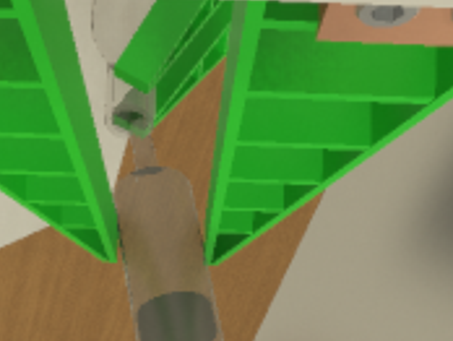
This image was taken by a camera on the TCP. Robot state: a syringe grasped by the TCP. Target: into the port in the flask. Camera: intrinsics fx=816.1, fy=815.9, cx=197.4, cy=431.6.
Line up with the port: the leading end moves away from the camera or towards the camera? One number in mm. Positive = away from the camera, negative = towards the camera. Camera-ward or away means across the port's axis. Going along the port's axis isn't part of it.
2

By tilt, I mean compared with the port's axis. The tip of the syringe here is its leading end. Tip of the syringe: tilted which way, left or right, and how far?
10° to the left

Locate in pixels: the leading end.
[139, 125]

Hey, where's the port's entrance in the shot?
[129, 122]

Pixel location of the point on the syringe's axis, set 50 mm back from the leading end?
[175, 318]

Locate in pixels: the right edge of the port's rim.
[146, 123]

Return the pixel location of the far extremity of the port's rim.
[128, 134]

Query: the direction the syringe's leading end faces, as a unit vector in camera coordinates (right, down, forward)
[-0.17, -0.92, 0.35]

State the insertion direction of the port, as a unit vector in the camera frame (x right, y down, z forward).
[0.00, -0.94, 0.35]

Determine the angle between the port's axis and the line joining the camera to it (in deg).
49°

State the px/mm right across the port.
4.4

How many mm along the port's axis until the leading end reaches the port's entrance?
2 mm

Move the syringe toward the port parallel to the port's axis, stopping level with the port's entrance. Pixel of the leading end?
[139, 118]
